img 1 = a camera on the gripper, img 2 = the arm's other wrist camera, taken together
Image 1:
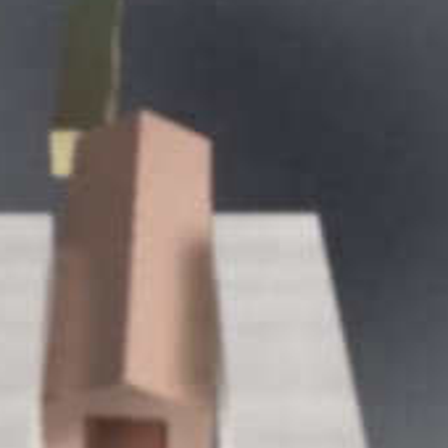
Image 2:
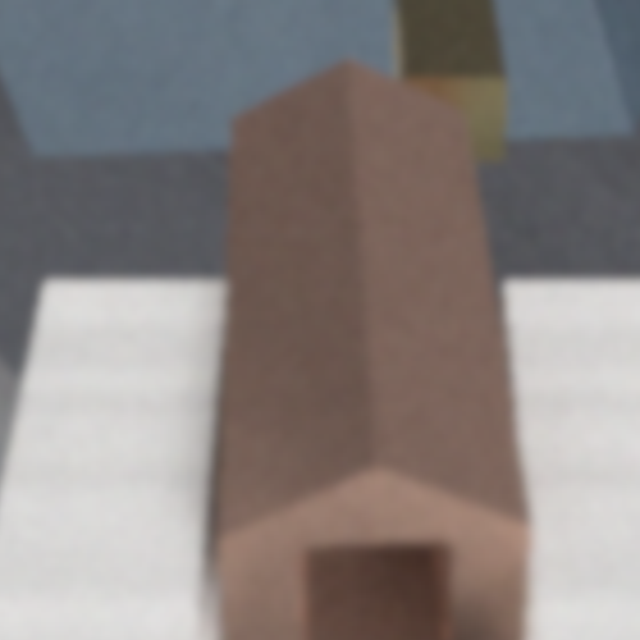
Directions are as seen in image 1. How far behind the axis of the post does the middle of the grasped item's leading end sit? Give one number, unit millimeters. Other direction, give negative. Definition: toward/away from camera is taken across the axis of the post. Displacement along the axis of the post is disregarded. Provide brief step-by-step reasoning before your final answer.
Image 1: leading end at (141, 164), post at (81, 153)
Image 2: leading end at (348, 165), post at (454, 120)
Let g be the gap along the axis, d the offset away from image 1's camera, and s the offset to the right in image 1
s ≈ 6.4 mm
In image 1 it looks 0.6 mm out along the axis: 0.7 g + 0.71 d - 0.03 s = 0.6
In image 2 it looks 1.9 mm out along the axis: 0.61 g - 0.78 d - 0.13 s = 1.9
Solving: g = 2.6 mm, d = -1.5 mm
=> -1.5
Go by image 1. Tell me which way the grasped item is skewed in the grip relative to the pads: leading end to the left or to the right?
Right
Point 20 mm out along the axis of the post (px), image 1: (67, 313)
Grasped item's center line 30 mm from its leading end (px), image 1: (125, 441)
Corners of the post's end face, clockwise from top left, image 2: (401, 78), (508, 76), (504, 162), (401, 163)
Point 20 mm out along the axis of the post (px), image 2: (481, 366)
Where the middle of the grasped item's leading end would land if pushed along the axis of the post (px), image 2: (347, 137)
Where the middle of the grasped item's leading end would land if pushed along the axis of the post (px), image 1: (142, 146)
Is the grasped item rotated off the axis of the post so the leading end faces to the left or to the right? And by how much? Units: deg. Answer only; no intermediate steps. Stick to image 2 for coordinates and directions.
Left, 1 degree
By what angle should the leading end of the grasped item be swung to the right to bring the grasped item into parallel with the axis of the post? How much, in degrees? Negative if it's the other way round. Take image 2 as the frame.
1
